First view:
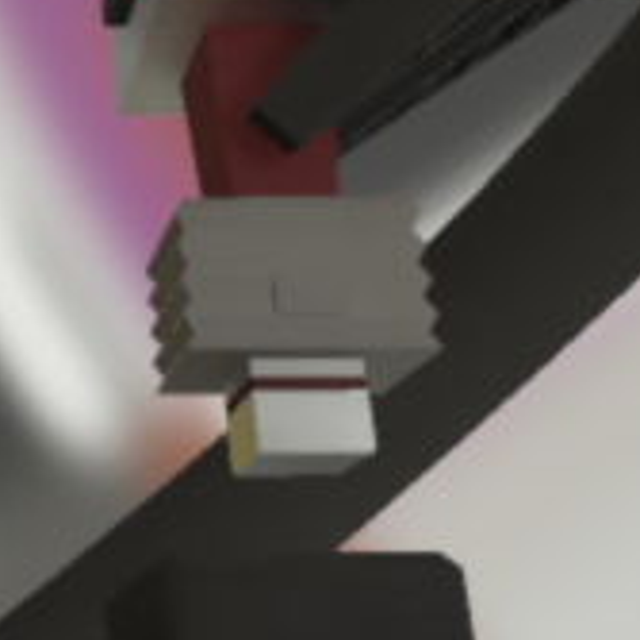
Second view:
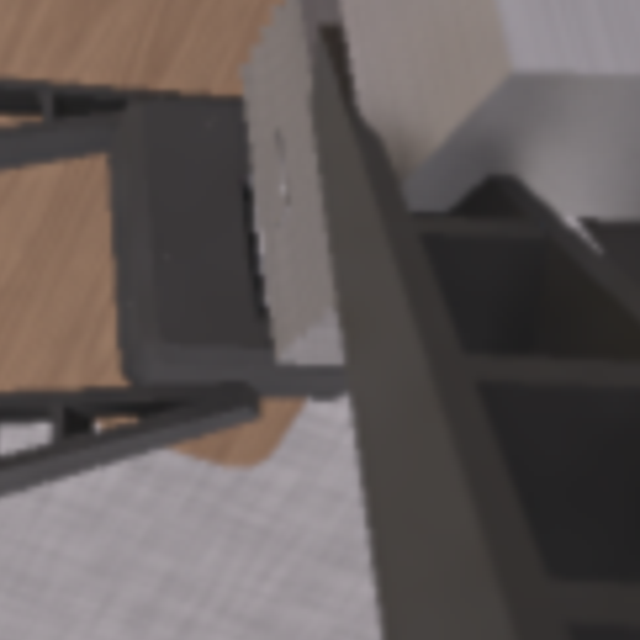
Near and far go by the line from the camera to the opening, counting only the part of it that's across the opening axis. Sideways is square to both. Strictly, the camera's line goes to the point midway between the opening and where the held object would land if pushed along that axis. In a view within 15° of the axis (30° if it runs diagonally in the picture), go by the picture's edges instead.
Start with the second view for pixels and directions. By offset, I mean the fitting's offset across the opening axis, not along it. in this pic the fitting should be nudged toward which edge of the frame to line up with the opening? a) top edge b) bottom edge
a

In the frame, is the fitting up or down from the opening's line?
It's down from the line in the frame.

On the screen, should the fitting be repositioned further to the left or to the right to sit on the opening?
It should be repositioned further to the right.
